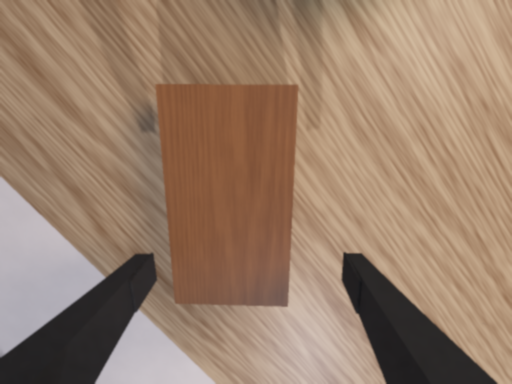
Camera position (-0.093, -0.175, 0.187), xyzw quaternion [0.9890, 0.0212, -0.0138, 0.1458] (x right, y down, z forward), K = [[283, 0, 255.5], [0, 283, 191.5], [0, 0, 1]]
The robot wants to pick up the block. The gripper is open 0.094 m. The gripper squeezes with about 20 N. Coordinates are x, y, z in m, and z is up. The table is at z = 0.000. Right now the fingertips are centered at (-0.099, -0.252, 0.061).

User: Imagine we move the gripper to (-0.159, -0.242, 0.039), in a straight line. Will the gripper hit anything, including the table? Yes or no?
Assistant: Yes

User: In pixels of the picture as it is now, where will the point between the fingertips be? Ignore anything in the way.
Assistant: (146, 224)

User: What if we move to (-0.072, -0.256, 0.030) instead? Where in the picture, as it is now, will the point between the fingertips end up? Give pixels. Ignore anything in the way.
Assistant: (294, 247)

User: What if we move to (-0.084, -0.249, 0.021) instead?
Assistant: (275, 229)
